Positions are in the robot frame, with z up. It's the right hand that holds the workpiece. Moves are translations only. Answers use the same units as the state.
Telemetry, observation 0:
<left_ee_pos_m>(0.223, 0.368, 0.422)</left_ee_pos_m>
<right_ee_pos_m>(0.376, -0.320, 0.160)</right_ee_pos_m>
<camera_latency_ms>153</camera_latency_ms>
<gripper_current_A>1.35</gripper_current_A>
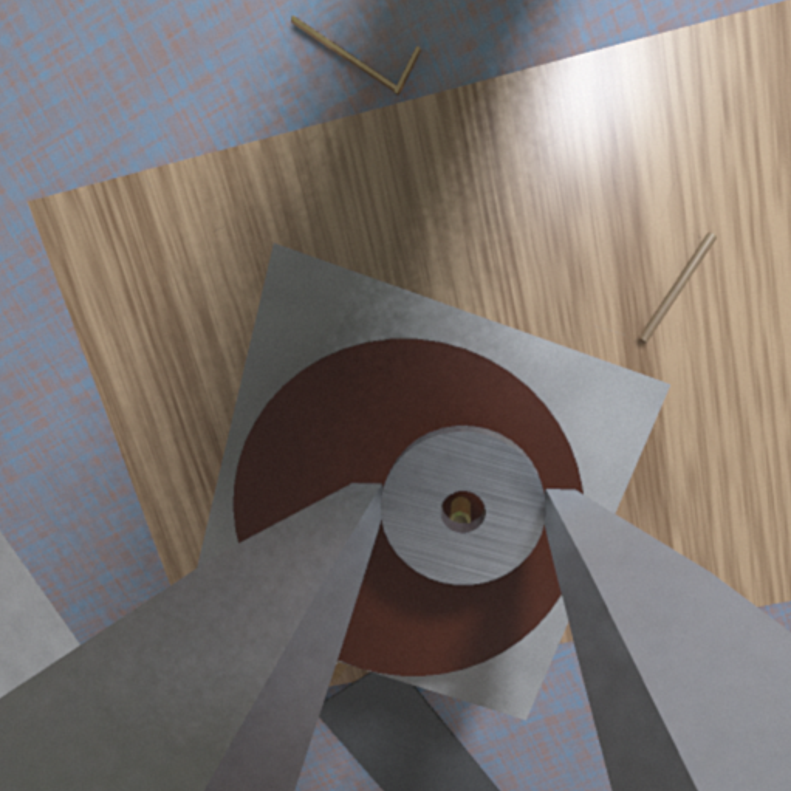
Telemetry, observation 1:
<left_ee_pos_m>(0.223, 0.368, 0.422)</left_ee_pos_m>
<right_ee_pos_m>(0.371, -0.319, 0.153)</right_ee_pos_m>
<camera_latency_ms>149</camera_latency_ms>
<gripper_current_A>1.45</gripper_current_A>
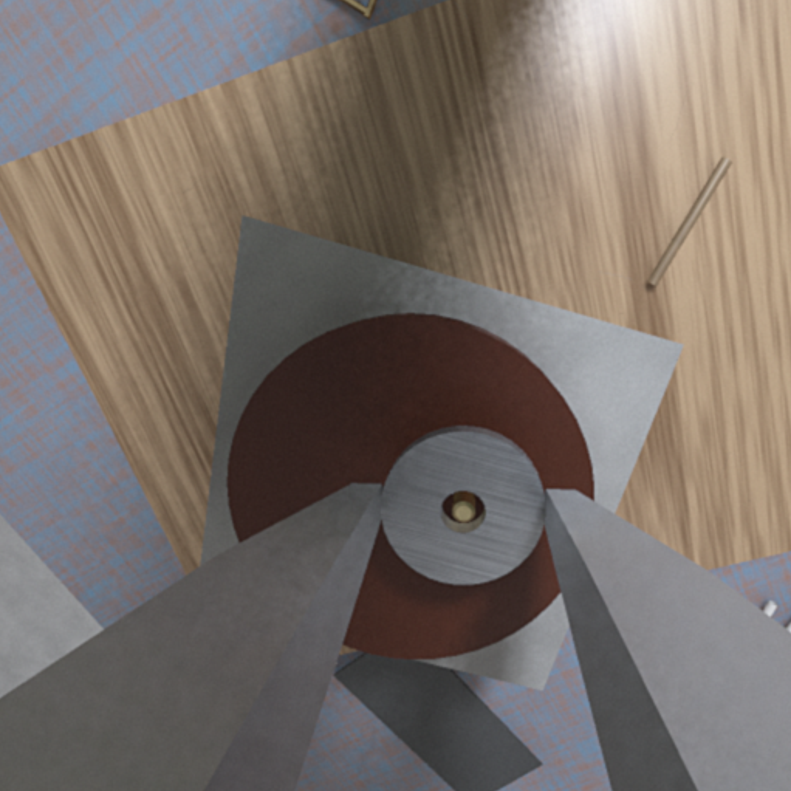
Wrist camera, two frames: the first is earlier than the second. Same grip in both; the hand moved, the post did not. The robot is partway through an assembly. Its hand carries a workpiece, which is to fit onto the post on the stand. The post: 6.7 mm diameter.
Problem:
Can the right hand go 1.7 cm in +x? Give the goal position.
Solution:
(0.388, -0.319, 0.153)

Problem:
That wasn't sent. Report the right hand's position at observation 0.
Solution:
(0.376, -0.320, 0.160)

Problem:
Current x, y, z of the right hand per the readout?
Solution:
(0.371, -0.319, 0.153)
